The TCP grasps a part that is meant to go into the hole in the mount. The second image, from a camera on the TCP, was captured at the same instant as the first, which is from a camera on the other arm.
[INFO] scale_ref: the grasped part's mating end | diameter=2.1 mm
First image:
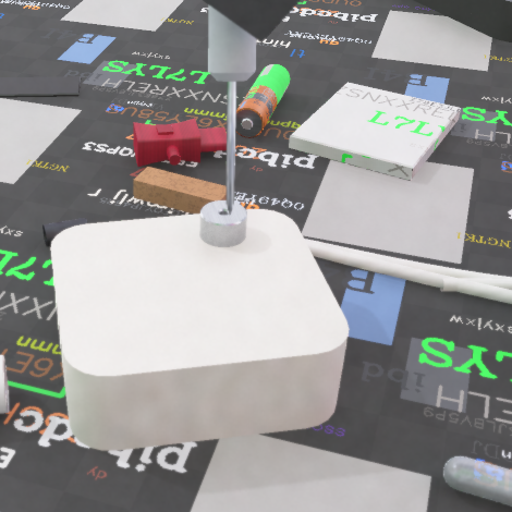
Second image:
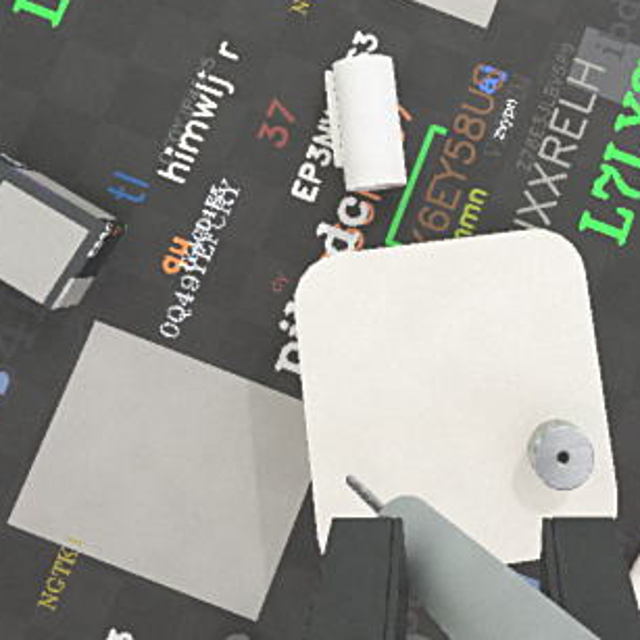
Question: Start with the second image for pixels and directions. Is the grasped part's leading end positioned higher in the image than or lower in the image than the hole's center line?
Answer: higher

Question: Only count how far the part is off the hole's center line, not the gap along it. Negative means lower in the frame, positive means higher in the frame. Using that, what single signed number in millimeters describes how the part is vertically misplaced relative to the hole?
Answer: +4.4 mm
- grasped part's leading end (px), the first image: (229, 215)
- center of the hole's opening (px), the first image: (223, 212)
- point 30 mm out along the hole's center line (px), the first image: (228, 122)
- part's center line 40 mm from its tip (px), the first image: (232, 44)
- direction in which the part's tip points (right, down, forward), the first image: [0.02, 0.95, 0.32]
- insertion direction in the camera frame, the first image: [0.01, 0.78, 0.62]
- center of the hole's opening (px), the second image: (563, 458)
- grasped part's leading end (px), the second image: (346, 476)
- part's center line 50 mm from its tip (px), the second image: (442, 567)
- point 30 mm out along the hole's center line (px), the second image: (593, 497)
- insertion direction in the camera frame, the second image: [-0.04, 0.13, 0.99]
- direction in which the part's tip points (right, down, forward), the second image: [-0.37, 0.12, 0.92]
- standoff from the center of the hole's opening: 29.7 mm
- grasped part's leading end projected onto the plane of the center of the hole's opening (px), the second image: (355, 441)
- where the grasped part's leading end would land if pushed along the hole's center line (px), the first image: (224, 310)
